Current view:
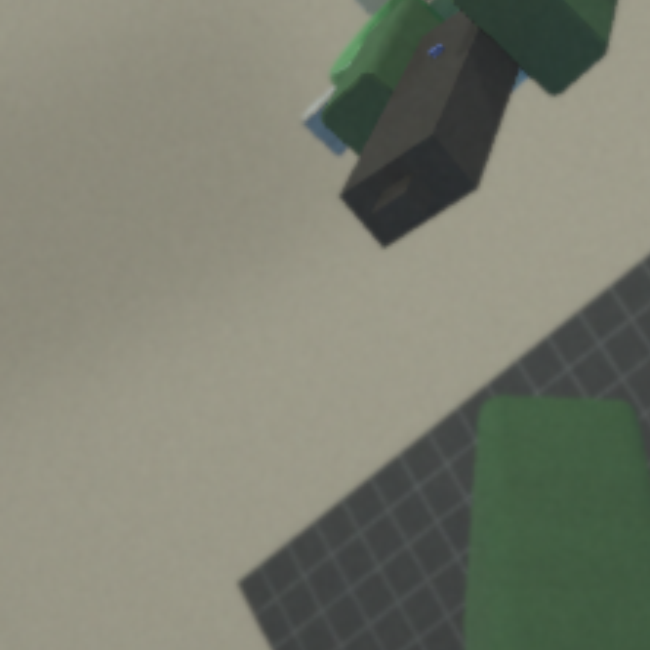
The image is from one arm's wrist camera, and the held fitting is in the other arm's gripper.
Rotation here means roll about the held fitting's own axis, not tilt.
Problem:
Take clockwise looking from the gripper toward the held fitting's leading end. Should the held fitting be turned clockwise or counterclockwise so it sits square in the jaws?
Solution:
clockwise
